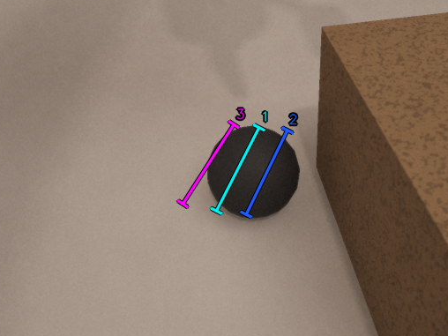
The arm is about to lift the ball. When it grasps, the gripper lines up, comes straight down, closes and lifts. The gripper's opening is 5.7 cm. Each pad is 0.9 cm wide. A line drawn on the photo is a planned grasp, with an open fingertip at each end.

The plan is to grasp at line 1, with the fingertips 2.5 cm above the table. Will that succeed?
Yes.
